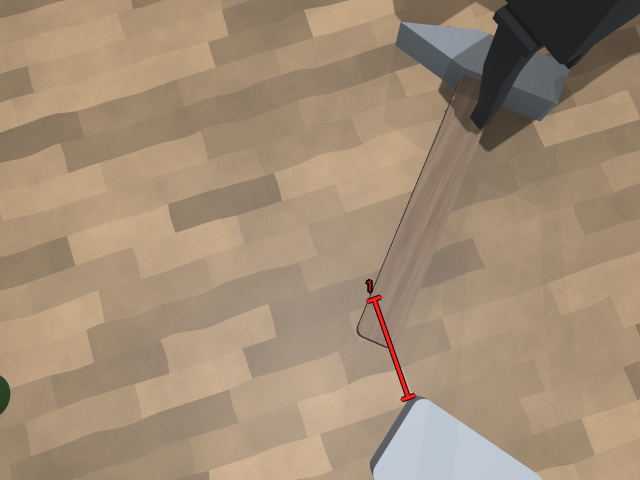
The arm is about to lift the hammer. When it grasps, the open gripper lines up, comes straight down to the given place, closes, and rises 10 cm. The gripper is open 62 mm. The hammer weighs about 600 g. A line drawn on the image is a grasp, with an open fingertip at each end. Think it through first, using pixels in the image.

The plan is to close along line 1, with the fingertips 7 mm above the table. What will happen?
Open fingertips: [374, 299] and [408, 397]
Way in: a finger hits the bar of soap at [416, 401].
Answer: A finger hits the bar of soap on the way in.
